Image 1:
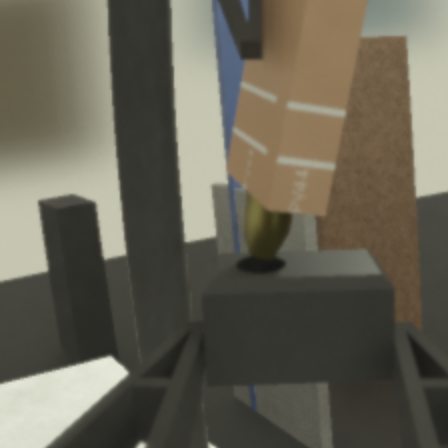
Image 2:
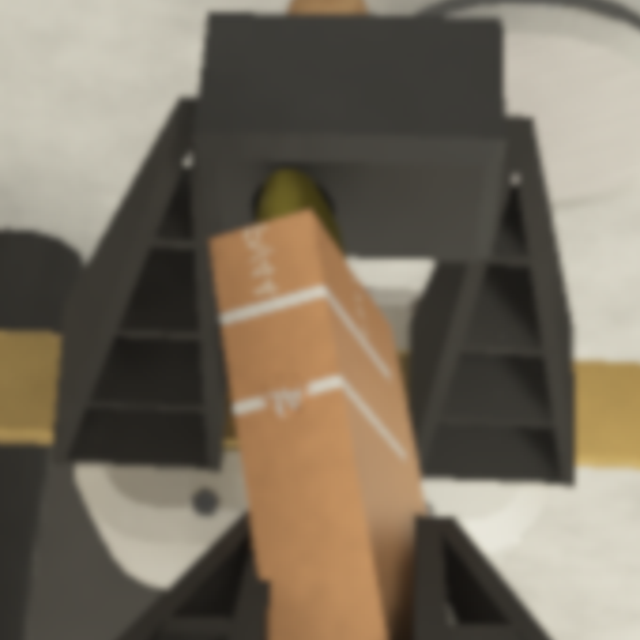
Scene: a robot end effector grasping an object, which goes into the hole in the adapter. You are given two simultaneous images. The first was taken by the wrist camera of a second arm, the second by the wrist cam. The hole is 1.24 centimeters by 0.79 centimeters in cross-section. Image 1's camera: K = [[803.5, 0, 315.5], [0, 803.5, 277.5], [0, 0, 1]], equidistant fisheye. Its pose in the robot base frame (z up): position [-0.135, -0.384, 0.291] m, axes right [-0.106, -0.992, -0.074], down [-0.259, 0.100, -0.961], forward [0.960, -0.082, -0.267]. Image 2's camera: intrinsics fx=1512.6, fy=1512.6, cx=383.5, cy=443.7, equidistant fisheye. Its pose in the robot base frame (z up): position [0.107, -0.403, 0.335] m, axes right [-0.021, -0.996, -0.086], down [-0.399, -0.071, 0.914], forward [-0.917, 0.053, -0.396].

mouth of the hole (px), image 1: (260, 264)
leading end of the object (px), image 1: (260, 252)
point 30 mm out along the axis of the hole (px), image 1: (256, 68)
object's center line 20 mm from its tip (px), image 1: (282, 130)
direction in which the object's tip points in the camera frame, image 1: [-0.19, 0.94, 0.29]
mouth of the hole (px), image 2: (293, 211)
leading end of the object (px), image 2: (290, 188)
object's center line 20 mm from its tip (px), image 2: (324, 387)
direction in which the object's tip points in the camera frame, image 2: [-0.17, -0.92, 0.35]
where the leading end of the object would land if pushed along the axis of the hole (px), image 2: (291, 182)
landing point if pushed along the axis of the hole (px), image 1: (260, 256)
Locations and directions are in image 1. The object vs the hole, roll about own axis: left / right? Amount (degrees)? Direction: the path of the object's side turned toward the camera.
16 deg right
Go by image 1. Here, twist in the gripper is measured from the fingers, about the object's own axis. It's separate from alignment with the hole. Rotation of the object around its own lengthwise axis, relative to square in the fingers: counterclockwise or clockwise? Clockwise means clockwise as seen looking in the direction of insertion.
counterclockwise
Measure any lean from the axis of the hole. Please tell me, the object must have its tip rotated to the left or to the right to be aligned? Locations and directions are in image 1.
To the right.
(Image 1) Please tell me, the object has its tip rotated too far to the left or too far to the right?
Too far to the left.
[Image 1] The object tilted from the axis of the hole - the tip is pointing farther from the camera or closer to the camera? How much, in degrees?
3 deg farther
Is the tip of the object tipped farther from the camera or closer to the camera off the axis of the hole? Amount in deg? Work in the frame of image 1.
3 deg farther
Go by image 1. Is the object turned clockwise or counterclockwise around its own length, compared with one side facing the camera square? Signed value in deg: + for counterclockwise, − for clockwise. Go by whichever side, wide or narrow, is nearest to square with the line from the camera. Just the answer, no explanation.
19
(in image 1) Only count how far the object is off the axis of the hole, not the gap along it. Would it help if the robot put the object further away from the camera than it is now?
No
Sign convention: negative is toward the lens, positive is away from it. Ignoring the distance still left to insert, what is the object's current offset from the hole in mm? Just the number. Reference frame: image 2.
-4.9
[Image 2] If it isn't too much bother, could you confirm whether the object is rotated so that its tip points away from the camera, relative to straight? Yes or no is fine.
No
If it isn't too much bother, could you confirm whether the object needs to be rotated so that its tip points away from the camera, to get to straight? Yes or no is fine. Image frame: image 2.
Yes
